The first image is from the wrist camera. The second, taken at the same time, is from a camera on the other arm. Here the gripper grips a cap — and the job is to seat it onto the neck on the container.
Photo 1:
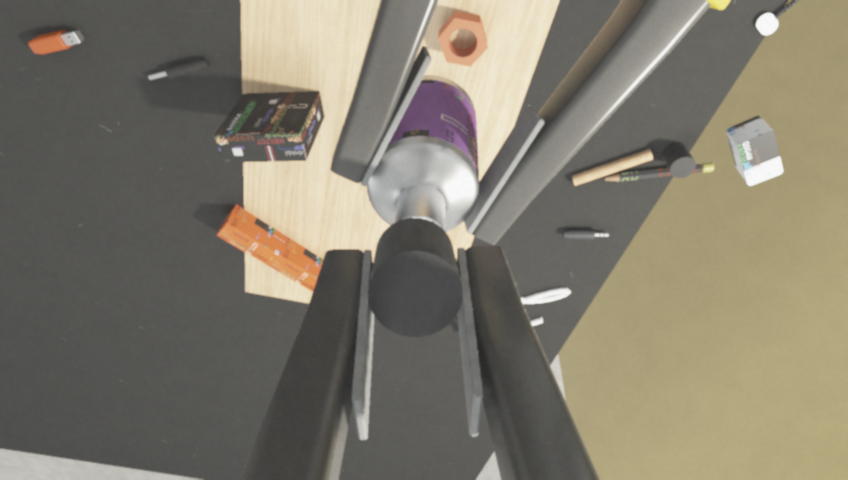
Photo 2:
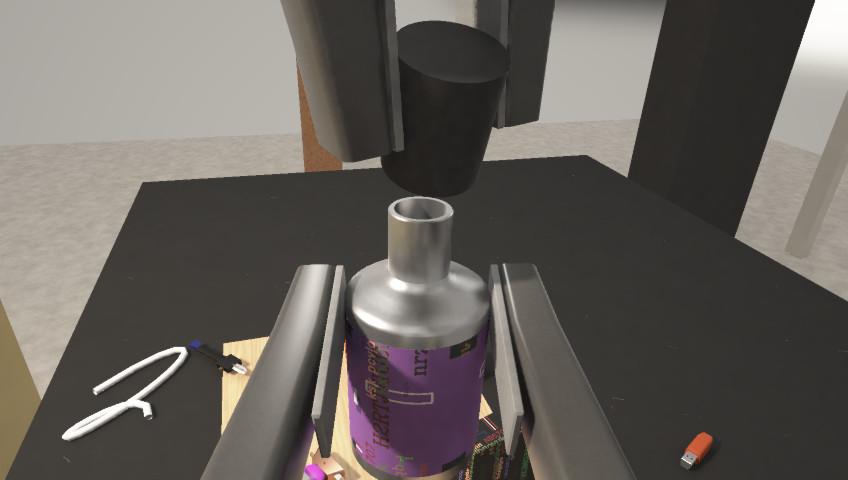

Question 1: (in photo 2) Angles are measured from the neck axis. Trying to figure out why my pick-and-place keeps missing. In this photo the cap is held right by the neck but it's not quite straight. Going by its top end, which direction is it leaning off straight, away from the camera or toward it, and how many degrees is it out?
Toward the camera, 21°
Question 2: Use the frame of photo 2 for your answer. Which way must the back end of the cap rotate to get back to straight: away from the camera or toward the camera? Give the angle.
Away from the camera, 21°
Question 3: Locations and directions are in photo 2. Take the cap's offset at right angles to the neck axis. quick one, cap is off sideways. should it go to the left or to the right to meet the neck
to the left
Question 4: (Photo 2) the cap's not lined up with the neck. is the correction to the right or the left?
to the left
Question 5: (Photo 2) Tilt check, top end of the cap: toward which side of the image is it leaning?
Right
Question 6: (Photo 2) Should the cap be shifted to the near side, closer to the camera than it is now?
No
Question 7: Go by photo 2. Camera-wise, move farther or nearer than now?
Farther
